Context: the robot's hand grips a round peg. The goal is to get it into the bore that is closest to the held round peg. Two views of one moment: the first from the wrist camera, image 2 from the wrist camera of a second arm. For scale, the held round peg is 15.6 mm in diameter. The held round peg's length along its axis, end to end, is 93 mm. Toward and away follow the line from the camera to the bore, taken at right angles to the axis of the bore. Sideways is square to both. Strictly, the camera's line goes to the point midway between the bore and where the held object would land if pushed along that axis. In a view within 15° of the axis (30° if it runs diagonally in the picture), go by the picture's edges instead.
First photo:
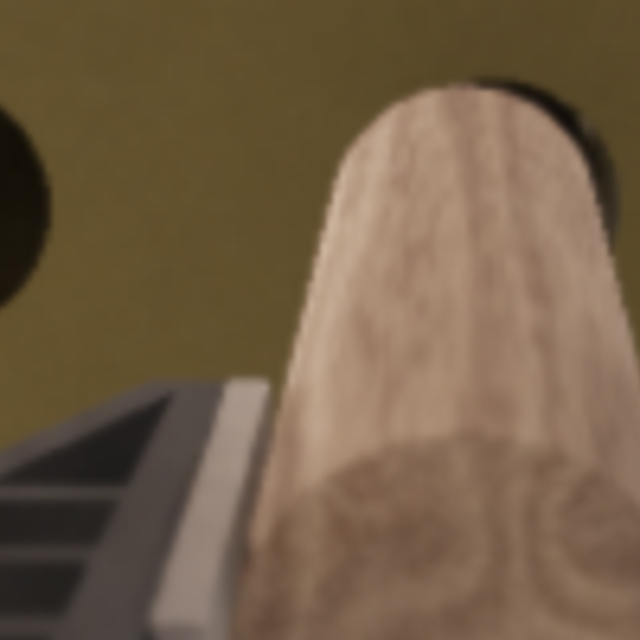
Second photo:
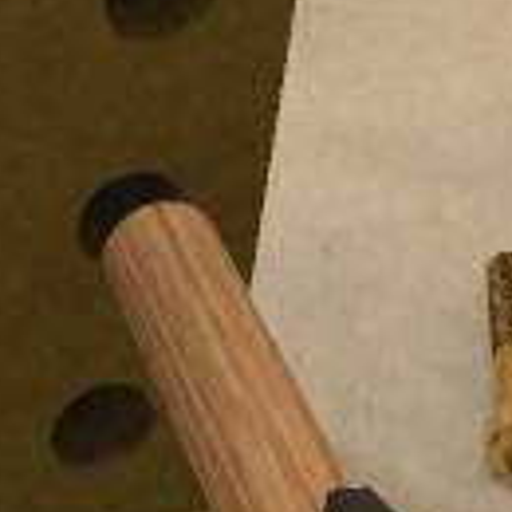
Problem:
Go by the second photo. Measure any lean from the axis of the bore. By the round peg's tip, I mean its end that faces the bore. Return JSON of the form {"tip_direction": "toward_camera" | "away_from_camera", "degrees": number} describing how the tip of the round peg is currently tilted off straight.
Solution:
{"tip_direction": "away_from_camera", "degrees": 3.6}

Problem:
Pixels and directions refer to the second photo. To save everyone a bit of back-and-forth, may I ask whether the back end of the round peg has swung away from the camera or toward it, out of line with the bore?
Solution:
Toward

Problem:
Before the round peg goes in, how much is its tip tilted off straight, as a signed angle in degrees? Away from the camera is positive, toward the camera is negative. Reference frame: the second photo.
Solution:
+3.6°

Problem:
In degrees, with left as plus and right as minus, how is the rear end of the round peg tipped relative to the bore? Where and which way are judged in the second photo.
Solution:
+5.0°

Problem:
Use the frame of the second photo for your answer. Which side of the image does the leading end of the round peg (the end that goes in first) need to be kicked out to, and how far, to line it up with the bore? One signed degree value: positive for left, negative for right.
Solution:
5.0°

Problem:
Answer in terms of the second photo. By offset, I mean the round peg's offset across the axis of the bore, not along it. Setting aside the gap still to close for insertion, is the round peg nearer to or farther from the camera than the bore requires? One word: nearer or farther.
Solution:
nearer

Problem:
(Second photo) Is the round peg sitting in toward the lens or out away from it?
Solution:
in

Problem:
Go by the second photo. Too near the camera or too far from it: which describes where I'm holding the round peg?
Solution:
Too near the camera.

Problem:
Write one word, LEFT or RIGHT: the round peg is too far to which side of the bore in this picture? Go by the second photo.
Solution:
RIGHT

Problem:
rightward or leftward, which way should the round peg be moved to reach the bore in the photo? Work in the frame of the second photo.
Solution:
leftward
